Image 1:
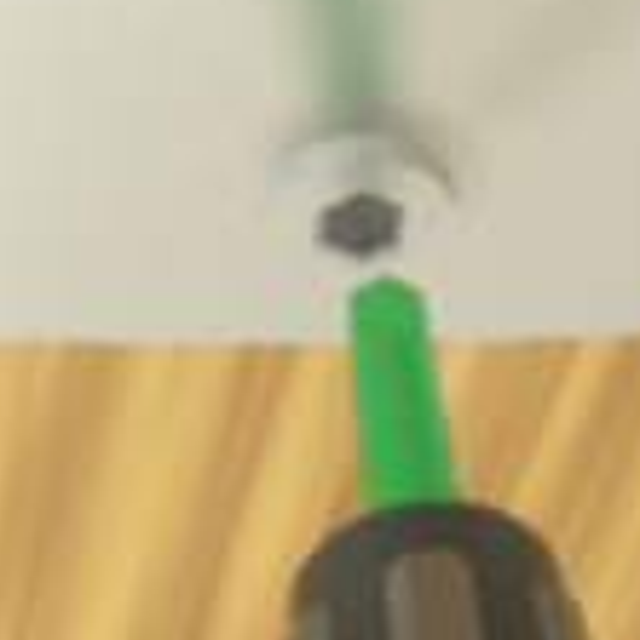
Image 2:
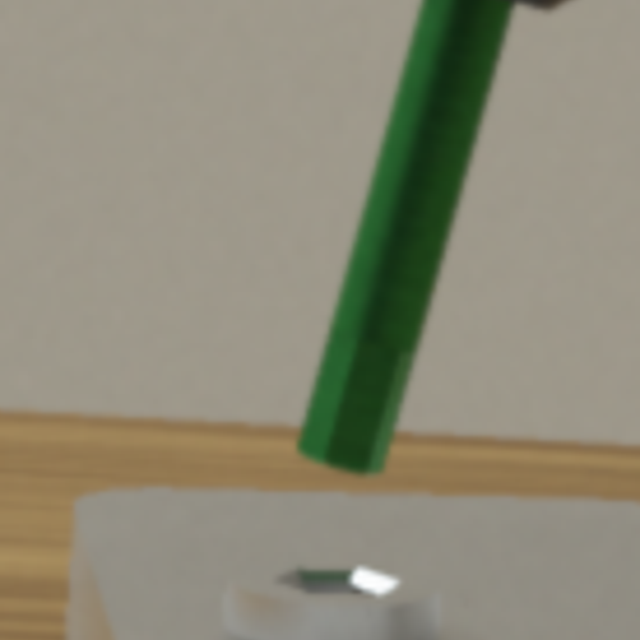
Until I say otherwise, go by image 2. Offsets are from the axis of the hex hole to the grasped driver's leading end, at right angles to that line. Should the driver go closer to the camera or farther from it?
Farther

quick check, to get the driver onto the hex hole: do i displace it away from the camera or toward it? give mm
away from the camera, 1.1 mm

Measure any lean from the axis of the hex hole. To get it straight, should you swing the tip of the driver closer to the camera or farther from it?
farther

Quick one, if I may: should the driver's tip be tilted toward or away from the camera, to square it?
Away

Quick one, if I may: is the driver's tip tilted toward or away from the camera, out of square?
Toward

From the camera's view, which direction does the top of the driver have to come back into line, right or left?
Left

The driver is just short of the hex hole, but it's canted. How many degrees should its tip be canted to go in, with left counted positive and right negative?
-13°

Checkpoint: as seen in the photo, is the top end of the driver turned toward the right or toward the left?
right
